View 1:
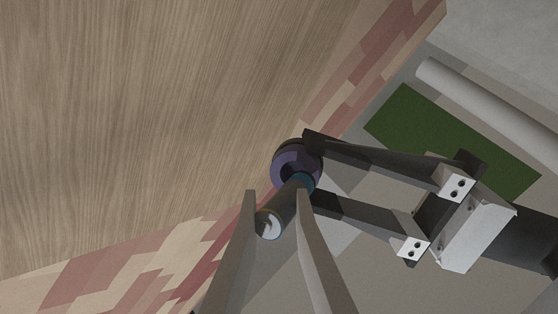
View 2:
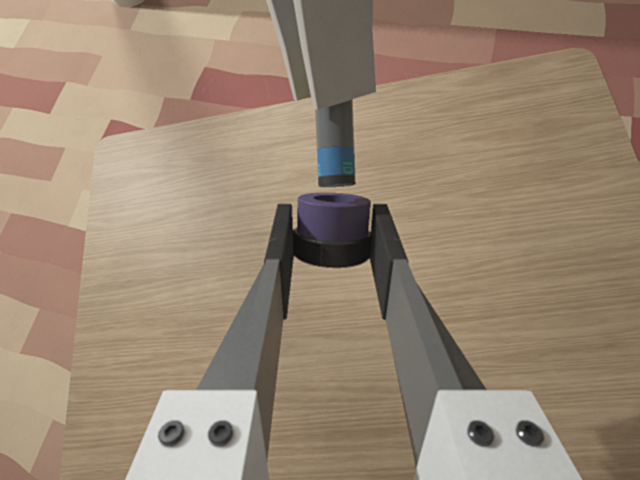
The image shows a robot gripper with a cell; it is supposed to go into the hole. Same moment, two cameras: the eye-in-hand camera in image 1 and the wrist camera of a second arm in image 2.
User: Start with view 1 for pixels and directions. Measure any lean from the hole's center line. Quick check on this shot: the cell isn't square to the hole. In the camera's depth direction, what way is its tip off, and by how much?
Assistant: Toward the camera, 3°

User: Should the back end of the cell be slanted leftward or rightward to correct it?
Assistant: It should be slanted rightward.

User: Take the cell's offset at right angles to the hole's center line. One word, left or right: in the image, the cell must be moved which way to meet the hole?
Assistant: left
